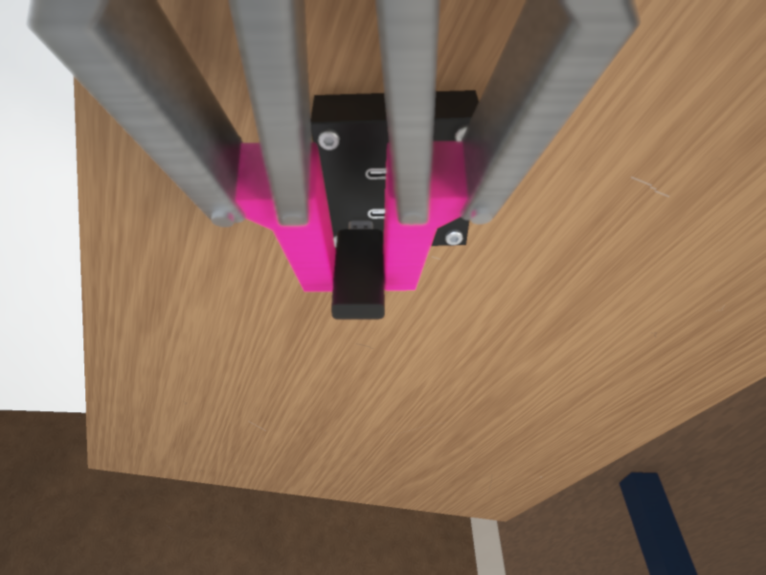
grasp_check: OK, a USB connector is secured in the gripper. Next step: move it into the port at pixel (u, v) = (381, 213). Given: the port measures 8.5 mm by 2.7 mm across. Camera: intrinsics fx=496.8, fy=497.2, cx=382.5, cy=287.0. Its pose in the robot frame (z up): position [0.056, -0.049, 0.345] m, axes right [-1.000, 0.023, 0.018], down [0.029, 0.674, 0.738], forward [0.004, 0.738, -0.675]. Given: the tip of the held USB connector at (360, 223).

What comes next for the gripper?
Swing the USB connector's back end 3 deg farther from the camera, pivoting on its tip. Move the USB connector 7 mm right and 6 mm farther from the camera. Then push it straight in.
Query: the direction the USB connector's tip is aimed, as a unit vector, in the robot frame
[0.00, 0.06, -1.00]
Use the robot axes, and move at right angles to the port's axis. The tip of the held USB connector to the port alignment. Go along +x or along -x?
-x
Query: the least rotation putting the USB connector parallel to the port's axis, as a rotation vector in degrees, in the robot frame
[-3, 0, 0]
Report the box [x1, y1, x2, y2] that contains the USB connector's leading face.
[348, 220, 372, 226]
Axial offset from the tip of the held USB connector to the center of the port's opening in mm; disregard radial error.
12 mm
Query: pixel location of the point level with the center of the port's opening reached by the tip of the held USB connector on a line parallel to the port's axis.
(361, 201)
